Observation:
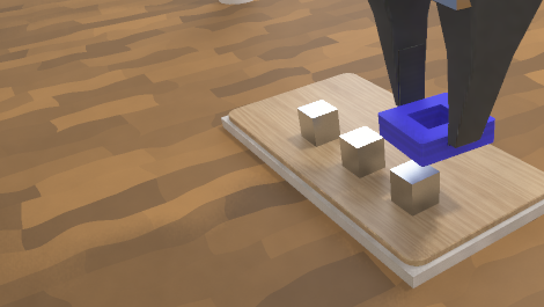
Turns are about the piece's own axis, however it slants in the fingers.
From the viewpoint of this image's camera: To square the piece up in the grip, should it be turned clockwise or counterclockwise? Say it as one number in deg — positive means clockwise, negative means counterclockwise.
0
